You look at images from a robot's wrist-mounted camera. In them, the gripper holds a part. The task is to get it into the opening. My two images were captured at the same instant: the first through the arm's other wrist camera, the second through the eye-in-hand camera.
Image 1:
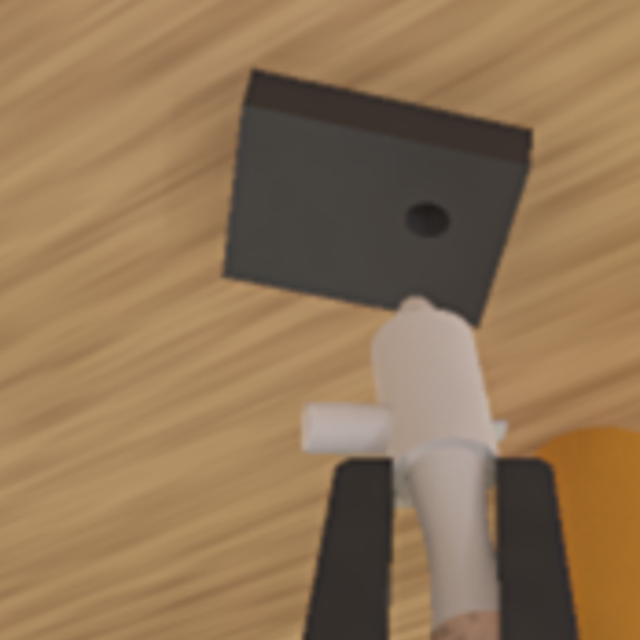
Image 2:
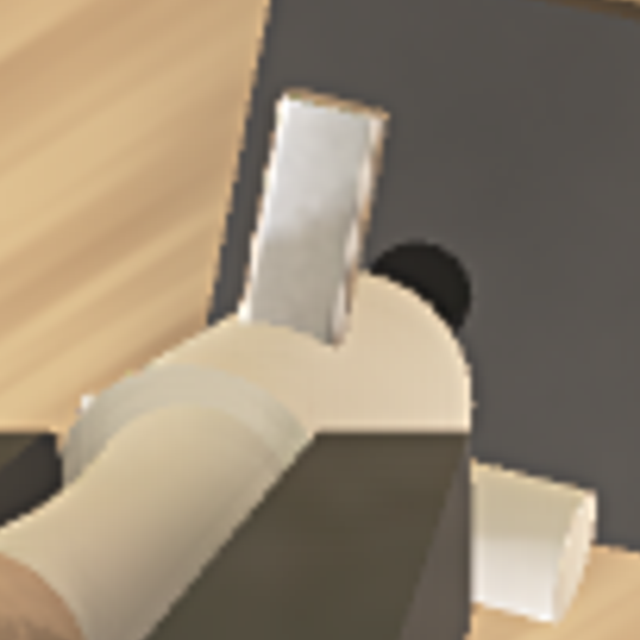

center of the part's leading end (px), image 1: (414, 307)
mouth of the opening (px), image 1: (427, 220)
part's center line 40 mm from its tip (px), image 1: (466, 586)
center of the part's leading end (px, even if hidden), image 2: (391, 365)
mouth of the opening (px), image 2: (417, 295)
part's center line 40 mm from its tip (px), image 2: (41, 618)
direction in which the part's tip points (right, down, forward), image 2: [0.15, -0.14, 0.98]
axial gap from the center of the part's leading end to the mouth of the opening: 15.9 mm
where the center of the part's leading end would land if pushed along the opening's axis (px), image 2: (423, 293)
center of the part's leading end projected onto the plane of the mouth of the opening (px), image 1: (424, 221)
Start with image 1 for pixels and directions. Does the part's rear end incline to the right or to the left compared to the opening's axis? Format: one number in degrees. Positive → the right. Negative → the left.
12
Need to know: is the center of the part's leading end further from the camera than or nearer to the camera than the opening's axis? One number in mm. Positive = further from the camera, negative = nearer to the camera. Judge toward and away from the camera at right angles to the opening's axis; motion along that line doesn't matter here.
0.1
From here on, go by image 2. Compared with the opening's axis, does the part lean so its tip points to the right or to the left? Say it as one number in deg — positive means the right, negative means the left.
12
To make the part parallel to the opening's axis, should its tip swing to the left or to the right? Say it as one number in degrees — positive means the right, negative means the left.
-12
